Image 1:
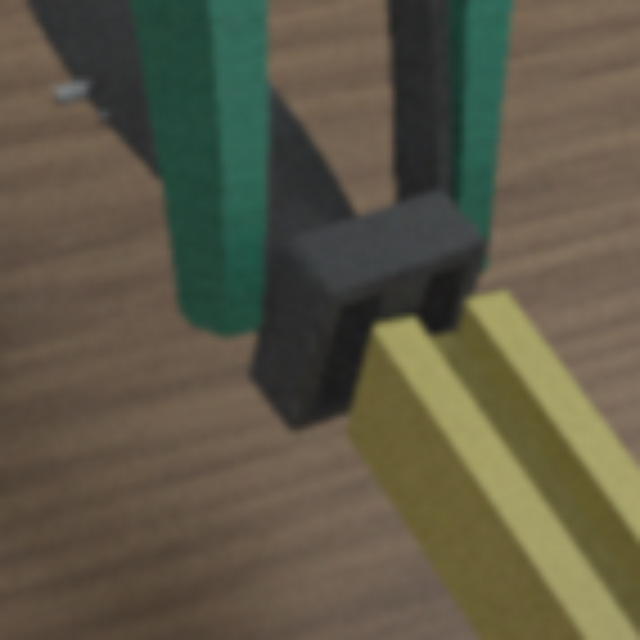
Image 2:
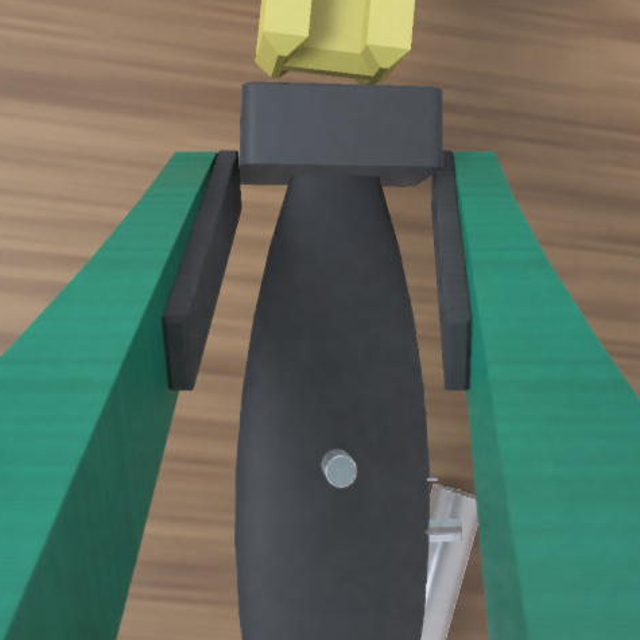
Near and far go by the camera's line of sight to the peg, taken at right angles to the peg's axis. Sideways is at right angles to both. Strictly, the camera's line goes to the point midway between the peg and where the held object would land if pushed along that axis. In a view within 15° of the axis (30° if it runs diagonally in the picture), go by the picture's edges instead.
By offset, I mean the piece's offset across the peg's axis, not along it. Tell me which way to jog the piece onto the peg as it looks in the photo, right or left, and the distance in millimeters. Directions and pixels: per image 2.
Left, 1.2 millimeters

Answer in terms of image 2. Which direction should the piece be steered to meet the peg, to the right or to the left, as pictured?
It should be steered to the left.

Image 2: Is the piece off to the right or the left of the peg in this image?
The right

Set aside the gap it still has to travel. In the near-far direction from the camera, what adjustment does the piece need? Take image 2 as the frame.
Move it nearer the camera.

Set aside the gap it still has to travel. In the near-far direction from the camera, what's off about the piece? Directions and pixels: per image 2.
It's too far from the camera.

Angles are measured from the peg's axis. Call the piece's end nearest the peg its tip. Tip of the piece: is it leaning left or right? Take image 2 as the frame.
Left.

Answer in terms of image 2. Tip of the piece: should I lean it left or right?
Right.

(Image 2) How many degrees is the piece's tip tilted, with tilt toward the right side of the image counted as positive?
-5°
